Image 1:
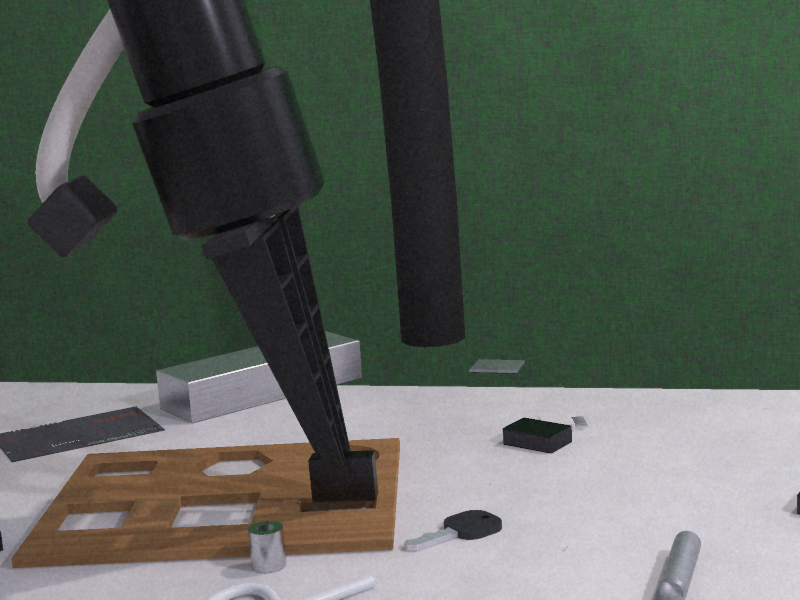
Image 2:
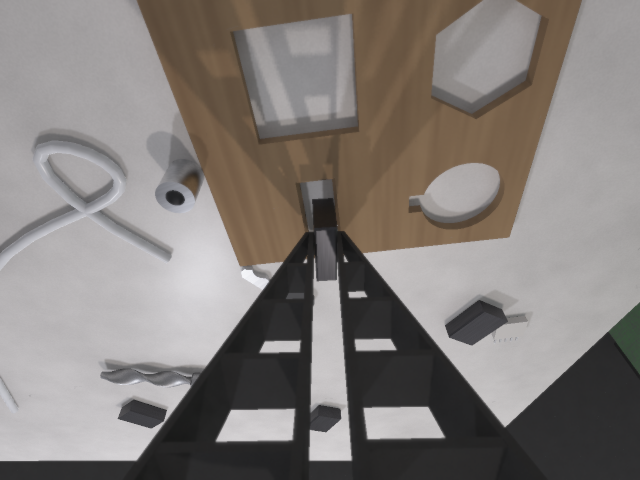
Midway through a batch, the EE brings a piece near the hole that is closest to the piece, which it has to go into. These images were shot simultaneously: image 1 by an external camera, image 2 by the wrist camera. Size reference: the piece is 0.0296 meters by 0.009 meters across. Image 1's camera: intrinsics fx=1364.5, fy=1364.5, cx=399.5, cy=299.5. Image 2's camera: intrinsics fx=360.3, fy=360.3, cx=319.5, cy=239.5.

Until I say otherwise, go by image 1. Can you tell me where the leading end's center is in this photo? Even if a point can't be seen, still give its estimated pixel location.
[345, 499]
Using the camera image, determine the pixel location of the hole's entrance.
[336, 503]
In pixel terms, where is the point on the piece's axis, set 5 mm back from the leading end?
[344, 488]
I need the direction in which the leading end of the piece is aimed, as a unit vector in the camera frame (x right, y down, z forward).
[0.09, 0.98, 0.20]
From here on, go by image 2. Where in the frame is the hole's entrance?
[320, 215]
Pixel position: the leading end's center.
[323, 224]
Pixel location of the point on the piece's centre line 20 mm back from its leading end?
[326, 254]
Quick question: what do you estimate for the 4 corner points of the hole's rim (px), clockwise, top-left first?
[298, 184], [332, 180], [339, 241], [310, 244]
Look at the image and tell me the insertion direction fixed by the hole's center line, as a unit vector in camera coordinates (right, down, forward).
[-0.03, -0.66, 0.75]
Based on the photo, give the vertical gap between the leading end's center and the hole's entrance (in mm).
1.7 mm
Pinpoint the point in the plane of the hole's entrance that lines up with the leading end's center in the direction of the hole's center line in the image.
[323, 222]
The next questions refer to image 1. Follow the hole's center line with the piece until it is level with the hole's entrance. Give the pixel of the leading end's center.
[346, 502]
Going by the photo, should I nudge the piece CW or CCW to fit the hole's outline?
Nudge it 6° CCW.
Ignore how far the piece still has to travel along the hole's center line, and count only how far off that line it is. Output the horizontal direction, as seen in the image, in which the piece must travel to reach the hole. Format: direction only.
left
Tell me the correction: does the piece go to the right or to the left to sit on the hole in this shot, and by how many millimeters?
To the left, 4.5 millimeters
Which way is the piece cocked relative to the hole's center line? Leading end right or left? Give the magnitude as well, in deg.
Right, 1°
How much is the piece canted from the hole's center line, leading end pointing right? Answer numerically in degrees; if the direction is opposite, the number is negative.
1
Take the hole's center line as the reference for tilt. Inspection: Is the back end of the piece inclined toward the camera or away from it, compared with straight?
The back end is inclined 2° away from the camera.
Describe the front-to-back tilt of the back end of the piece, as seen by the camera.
Leaning away from the camera
